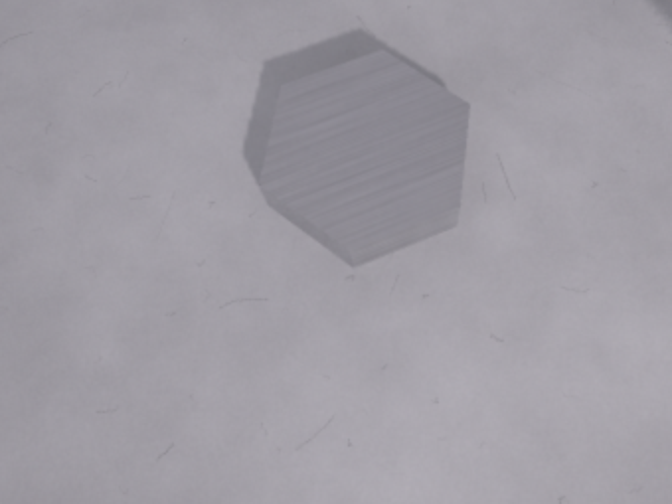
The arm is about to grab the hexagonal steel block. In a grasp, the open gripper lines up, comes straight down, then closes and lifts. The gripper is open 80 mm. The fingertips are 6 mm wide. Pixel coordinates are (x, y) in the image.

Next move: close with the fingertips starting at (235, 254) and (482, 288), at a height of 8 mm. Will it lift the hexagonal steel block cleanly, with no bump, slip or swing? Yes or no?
No
